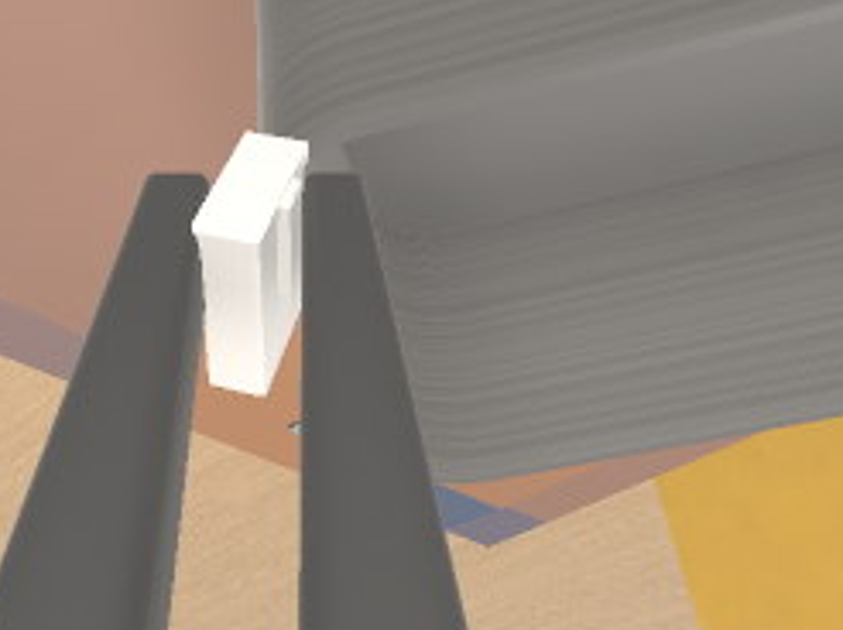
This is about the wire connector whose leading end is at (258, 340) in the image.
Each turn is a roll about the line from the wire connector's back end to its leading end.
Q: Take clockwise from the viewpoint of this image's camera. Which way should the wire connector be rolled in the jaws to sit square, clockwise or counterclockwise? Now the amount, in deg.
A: counterclockwise, 16.2 degrees
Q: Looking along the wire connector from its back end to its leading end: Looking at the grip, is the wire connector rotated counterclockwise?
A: no
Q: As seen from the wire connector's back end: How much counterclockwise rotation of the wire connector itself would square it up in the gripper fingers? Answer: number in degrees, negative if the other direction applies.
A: +16.2
